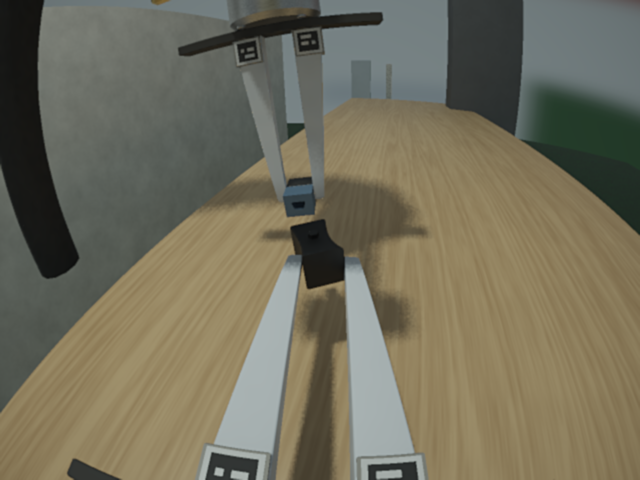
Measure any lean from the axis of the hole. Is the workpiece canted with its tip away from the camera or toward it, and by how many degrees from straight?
Tip away from the camera, 6°
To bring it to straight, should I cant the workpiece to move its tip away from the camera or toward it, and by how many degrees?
Tip toward the camera, 6°
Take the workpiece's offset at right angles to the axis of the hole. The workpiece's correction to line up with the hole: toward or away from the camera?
Toward
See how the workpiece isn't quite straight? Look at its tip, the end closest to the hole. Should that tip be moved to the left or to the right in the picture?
Right
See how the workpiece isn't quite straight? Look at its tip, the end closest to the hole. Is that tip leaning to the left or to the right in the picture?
Left
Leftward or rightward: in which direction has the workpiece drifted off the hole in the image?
Rightward
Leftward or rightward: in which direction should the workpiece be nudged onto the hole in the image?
Leftward
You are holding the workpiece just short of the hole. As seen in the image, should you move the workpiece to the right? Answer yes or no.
No
